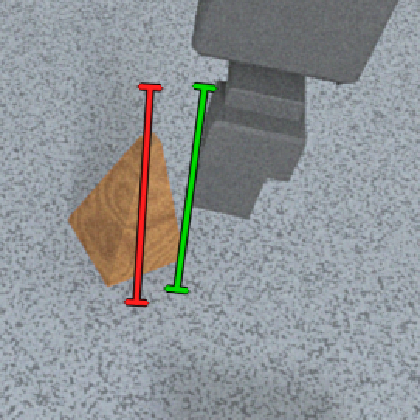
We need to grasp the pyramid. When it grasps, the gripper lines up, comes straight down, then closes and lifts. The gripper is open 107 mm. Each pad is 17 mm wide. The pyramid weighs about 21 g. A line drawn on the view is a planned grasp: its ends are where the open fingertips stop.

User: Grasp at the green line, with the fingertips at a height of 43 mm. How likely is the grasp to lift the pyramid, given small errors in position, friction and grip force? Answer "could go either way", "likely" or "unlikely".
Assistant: unlikely
